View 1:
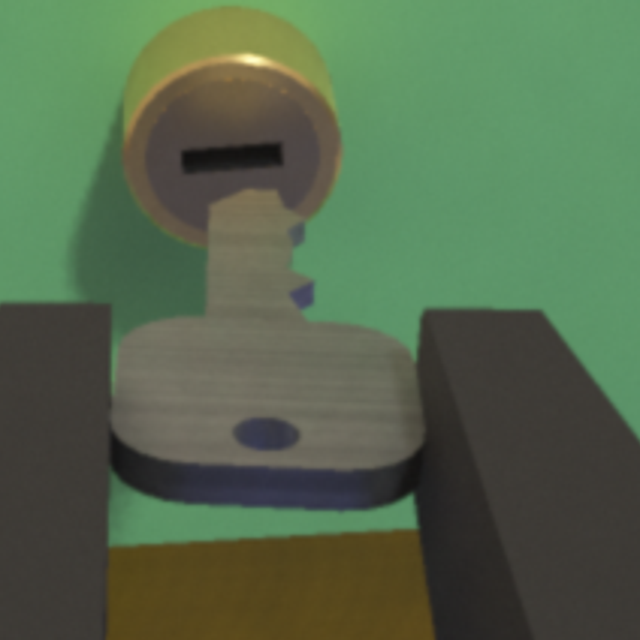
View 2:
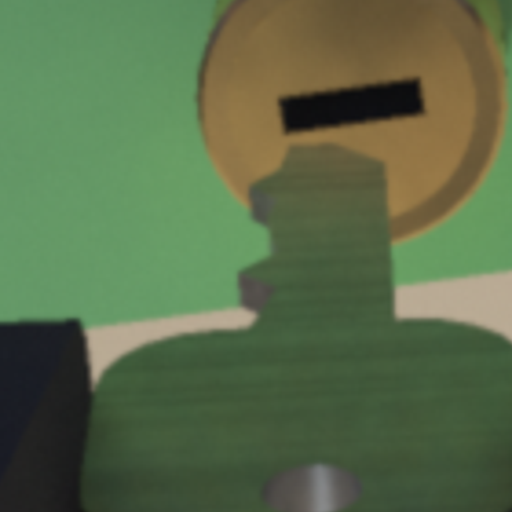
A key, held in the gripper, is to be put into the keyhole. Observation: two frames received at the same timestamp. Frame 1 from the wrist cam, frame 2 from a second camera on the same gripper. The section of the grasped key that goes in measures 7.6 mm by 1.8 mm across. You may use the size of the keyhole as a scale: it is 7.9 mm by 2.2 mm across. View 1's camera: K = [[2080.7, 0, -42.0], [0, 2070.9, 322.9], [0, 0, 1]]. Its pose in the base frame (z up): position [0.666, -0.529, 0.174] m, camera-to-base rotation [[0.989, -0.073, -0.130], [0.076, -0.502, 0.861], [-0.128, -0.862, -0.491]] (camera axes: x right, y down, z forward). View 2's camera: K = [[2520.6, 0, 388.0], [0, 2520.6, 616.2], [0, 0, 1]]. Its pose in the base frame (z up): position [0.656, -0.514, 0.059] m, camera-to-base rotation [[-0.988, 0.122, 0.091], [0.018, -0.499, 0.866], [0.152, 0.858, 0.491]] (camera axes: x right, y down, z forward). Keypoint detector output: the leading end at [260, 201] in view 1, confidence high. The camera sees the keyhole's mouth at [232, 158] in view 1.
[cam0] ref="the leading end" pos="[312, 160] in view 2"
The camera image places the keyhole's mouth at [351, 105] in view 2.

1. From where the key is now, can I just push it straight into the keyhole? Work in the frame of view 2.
No. Swing the key's rear end 3 degrees to the left and 2 degrees nearer to the camera, pivoting on its leading end. Turn it 6 degrees anticlockwise, as seen from its rear end. Move the key 2 mm to the right and 1 mm nearer to the camera. Then push it straight in.
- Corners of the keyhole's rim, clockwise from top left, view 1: [180, 149], [282, 141], [283, 166], [182, 174]
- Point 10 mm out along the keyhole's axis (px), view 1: [237, 216]
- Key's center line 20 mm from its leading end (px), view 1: [262, 323]
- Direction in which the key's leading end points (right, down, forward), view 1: [0.12, -0.46, 0.88]
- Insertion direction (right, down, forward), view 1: [0.08, -0.50, 0.86]
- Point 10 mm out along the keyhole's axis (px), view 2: [345, 168]
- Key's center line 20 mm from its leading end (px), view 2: [313, 330]
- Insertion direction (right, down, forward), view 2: [0.02, -0.50, 0.87]
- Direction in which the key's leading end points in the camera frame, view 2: [-0.03, -0.54, 0.84]
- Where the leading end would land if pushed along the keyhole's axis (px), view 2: [318, 111]
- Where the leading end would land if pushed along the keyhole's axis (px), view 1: [255, 155]
